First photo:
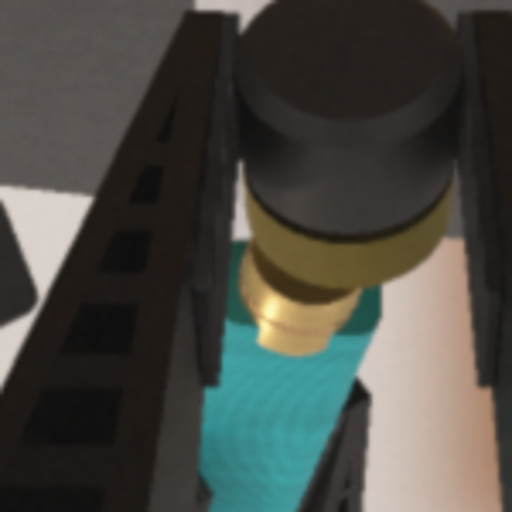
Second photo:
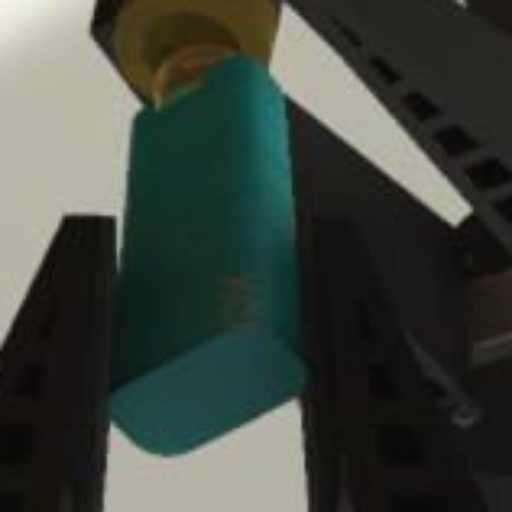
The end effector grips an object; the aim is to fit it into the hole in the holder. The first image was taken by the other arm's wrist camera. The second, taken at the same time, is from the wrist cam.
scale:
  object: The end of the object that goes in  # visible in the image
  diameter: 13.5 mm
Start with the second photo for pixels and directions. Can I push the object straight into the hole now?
No. Tilt the object's rear end 8 degrees left and 10 degrees away from the camera, pivoting on its tip. Move the object 3 mm left and 3 mm away from the camera. Then slide it straight in.
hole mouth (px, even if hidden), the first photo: [348, 199]
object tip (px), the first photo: [309, 254]
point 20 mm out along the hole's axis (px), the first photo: [348, 305]
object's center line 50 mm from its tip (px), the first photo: [231, 467]
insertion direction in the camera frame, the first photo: [0.00, -0.75, -0.66]
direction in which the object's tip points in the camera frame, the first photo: [0.22, -0.73, -0.65]
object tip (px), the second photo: [207, 85]
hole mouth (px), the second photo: [190, 52]
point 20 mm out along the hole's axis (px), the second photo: [161, 152]
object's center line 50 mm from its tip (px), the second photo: [206, 358]
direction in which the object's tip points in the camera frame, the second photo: [0.01, -0.55, 0.84]
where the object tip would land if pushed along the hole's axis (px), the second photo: [218, 43]
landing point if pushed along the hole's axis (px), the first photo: [307, 205]

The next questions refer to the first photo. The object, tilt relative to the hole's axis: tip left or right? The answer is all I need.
right
